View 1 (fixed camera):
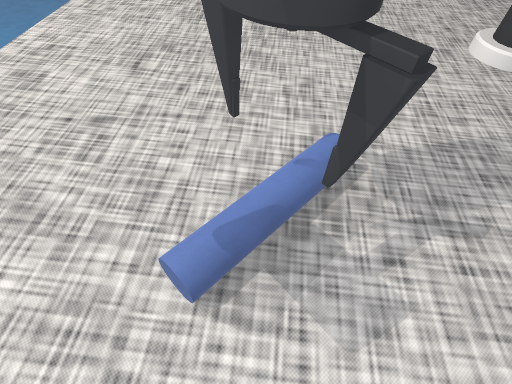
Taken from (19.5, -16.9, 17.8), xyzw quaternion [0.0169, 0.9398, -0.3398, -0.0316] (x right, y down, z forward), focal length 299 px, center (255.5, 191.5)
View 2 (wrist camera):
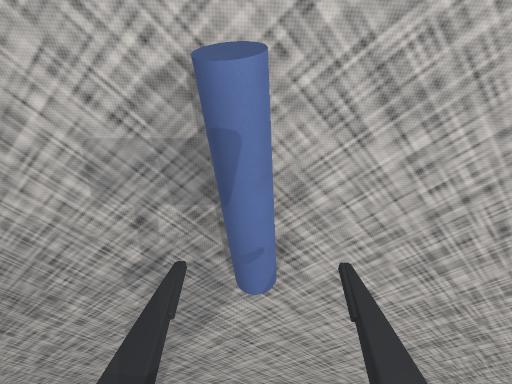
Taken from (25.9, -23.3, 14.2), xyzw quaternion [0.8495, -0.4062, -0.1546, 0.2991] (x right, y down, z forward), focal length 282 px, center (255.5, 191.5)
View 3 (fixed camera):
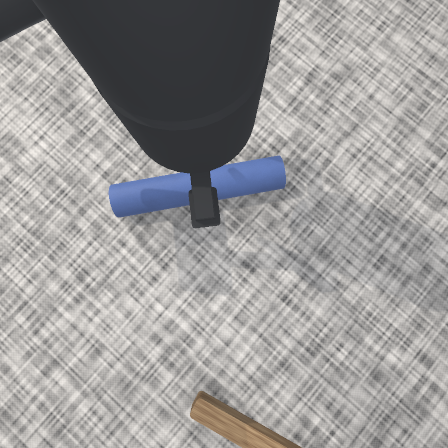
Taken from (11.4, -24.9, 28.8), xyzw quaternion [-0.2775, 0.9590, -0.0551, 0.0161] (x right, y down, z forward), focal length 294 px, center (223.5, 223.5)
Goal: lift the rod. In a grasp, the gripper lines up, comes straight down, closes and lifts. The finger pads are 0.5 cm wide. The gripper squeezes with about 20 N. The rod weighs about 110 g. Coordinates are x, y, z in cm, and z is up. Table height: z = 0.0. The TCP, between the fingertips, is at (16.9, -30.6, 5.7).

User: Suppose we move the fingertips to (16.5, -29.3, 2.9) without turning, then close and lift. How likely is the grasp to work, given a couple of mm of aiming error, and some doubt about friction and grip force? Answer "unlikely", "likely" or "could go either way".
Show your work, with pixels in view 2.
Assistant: Open fingertips: (174, 217) and (308, 218)
Their height above the table: 2.9 cm
Way in: clear.
The fingers overlap it by 0.2 cm from their tips.
They meet a corner or a slope.
That's too steep for friction to hold.
Answer: unlikely

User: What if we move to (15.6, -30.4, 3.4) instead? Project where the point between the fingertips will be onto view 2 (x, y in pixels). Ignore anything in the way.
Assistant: (246, 240)

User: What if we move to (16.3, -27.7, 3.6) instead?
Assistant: (213, 214)
